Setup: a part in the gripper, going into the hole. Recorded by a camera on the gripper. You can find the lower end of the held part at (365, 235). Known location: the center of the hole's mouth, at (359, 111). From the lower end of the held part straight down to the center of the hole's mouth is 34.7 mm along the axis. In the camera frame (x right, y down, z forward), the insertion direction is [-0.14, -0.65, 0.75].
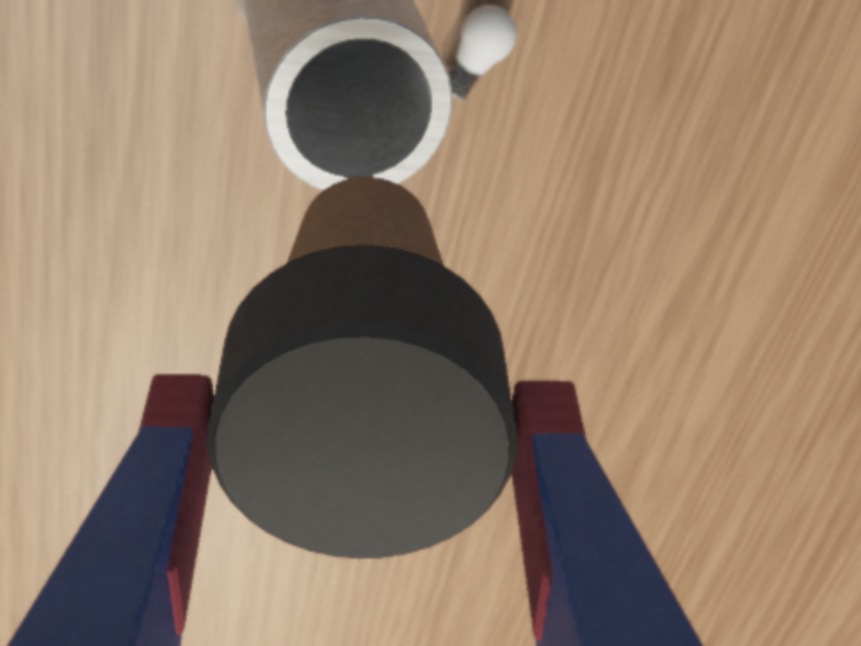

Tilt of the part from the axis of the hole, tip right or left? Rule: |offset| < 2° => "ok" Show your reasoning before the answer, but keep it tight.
Tip at (365, 235)
30 mm back along its center line: (363, 365)
If it were straight, that would be at (402, 369)
The difference has a component of 36.3 px left
At about 8.51 px/mm, that's 36.3 / 8.51 = 4.3 mm
Its rear end leans asin(4.3 / 30) = 8° that way, so its tip points right
Final answer: Right
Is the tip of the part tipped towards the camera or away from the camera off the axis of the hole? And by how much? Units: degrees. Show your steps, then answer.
If it were straight, the part would be seen about 33° from end-on
It's seen about 30° from end-on
Its rear end leans 33 - 30 = 3° towards the camera, so its tip points away from the camera
Final answer: Away, 3°
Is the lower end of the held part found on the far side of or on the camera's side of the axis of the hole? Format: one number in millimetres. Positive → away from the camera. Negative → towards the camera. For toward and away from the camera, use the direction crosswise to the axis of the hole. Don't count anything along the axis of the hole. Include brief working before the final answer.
Tip at (365, 235), hole at (359, 111)
Gap along the axis ≈ 34.7 mm
Pushed straight in, it lands at (334, 122)
Its miss has a component of 2.9 px away from the camera
Scale that way ≈ 5.77 px/mm
Offset = 2.9 / 5.77 = 0.5 mm
Final answer: 0.5
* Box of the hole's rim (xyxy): [285, 37, 432, 178]
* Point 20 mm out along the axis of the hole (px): (378, 171)
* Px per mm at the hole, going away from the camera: 5.8
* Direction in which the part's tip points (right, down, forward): [0.01, -0.64, 0.77]
